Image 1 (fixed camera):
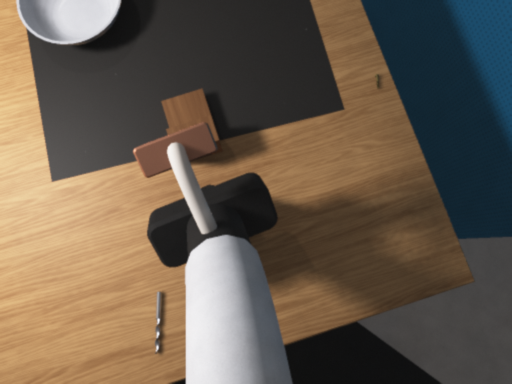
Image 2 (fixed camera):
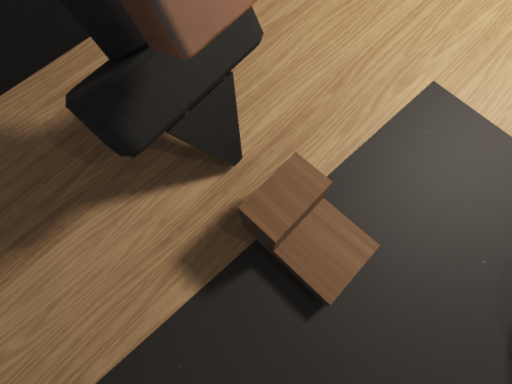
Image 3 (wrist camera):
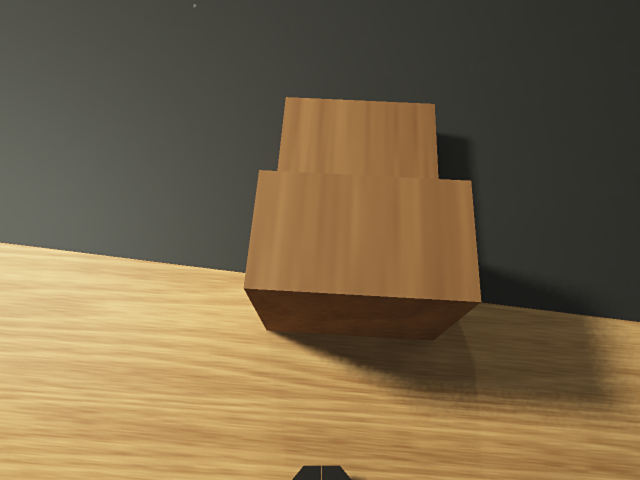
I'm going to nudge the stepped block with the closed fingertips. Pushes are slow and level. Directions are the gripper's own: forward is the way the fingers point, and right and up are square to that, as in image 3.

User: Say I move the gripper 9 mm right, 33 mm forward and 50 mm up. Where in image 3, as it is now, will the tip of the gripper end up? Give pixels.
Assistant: (349, 271)

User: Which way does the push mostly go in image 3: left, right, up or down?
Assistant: up

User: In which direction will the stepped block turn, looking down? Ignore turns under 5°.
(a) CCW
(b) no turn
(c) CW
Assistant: b

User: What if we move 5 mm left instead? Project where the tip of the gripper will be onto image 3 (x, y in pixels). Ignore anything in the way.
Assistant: (304, 473)
